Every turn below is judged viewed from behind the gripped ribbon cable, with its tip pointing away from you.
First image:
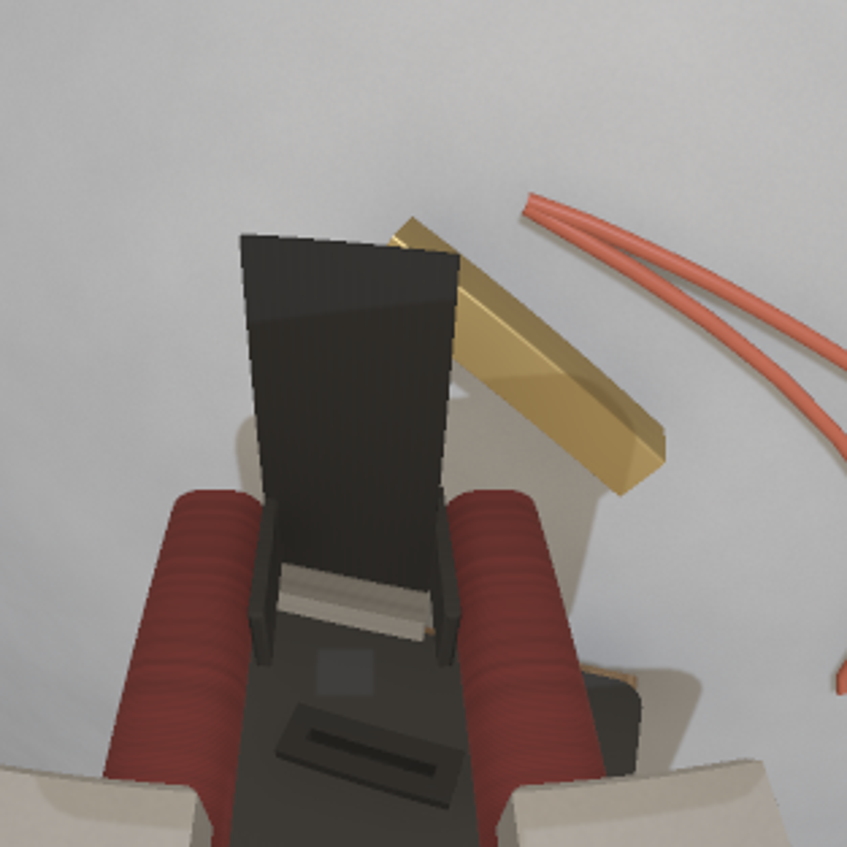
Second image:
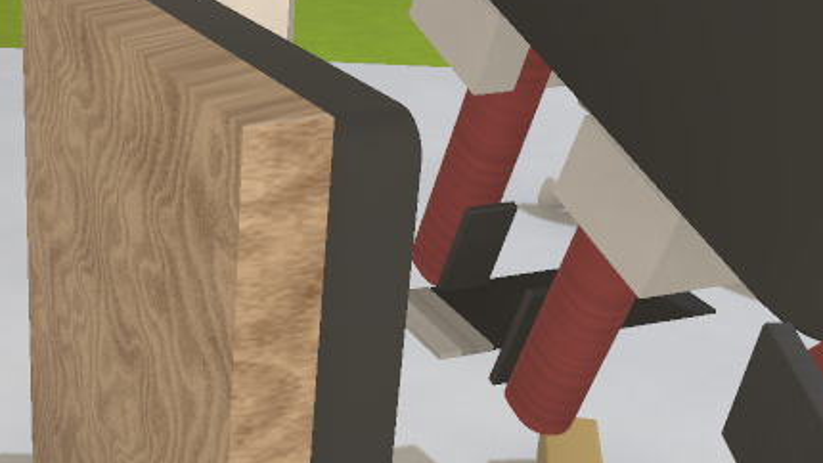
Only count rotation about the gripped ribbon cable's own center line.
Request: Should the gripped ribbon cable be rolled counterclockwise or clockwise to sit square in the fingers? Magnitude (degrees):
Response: Counterclockwise, 16 degrees
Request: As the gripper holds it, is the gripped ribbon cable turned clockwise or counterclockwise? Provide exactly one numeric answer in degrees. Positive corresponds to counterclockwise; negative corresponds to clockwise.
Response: -16
